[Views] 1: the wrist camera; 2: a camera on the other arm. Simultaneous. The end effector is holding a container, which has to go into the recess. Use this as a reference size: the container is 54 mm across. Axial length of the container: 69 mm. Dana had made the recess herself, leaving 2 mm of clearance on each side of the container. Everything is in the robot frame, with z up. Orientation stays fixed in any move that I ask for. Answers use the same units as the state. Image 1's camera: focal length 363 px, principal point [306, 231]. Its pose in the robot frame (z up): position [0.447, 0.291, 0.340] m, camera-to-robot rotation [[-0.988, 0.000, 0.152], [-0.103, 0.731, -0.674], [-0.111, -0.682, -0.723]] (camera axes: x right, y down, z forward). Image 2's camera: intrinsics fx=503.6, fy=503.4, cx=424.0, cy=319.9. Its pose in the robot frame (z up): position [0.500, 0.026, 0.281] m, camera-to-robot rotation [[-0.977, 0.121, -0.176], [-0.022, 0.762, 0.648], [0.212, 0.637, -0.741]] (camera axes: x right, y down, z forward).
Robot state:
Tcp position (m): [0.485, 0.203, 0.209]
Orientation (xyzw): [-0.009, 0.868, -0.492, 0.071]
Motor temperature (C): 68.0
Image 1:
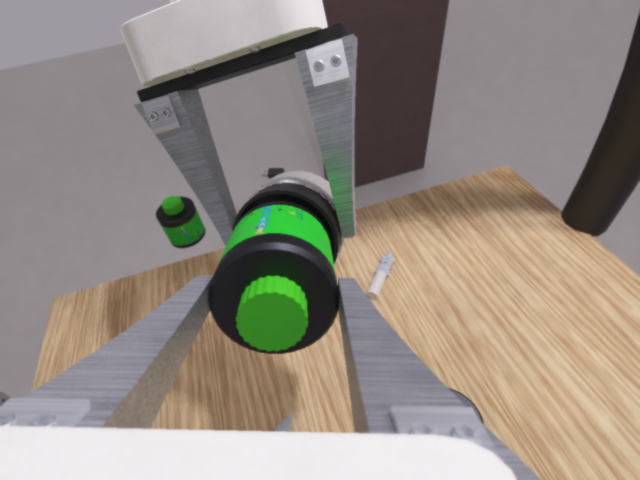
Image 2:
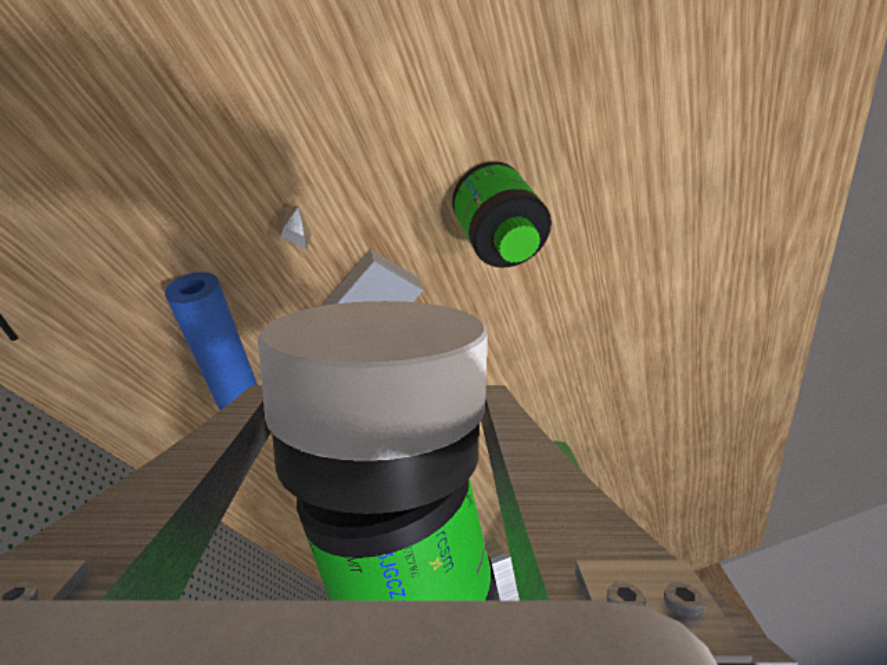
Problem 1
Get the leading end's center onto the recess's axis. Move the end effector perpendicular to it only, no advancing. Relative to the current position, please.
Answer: [0.000, 0.000, 0.000]
